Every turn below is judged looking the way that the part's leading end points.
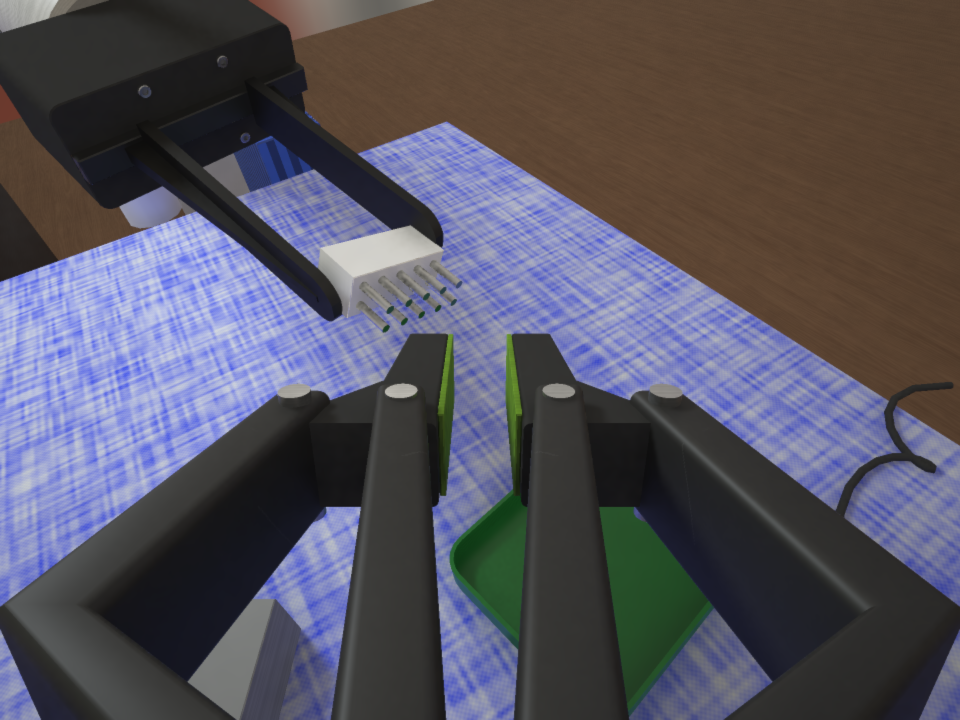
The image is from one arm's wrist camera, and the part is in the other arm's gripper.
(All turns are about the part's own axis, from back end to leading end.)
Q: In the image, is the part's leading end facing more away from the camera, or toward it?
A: toward

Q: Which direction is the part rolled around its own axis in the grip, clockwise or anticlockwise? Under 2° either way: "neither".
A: anticlockwise

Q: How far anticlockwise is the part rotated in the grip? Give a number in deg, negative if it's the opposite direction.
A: 18
